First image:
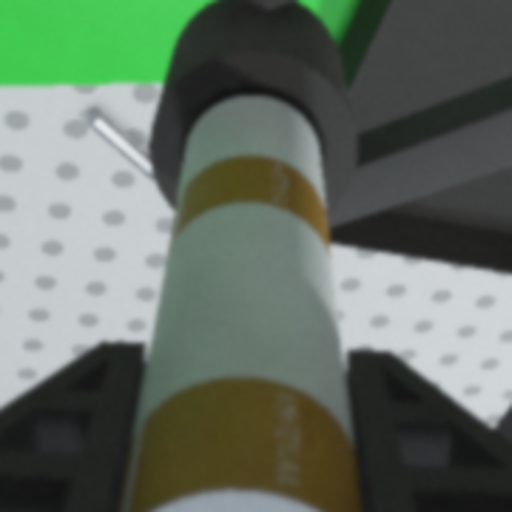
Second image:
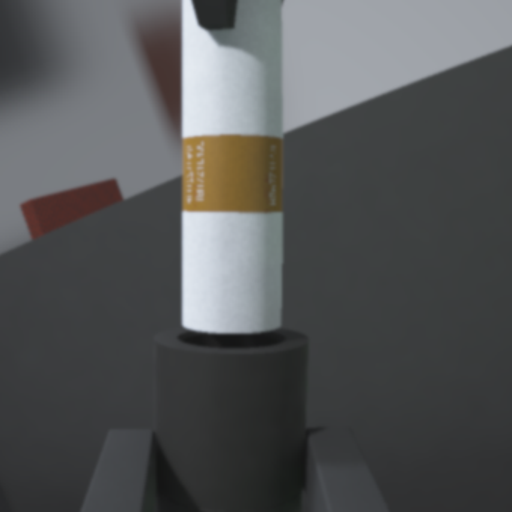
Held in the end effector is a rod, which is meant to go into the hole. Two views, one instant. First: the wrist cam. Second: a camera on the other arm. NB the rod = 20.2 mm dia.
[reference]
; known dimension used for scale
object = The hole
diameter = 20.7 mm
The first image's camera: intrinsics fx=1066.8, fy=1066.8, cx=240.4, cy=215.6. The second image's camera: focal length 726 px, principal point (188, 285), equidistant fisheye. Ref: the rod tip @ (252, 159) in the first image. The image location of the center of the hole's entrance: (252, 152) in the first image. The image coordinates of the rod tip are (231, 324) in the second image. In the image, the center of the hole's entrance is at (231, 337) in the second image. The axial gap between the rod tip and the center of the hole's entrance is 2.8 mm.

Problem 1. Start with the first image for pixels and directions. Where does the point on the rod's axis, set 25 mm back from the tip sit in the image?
(249, 232)
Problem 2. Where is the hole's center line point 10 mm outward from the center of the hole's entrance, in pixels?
(251, 178)
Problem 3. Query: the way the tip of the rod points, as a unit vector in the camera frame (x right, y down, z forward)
[0.02, -0.43, 0.90]
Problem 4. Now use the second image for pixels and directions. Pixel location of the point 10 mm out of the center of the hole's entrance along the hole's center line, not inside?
(232, 289)
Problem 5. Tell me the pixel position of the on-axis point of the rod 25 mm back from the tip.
(232, 201)
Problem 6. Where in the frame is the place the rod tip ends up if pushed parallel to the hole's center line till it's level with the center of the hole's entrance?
(231, 337)
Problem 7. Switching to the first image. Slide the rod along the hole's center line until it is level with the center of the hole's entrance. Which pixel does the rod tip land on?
(252, 152)
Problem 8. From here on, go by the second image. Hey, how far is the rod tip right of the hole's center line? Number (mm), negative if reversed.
0.0
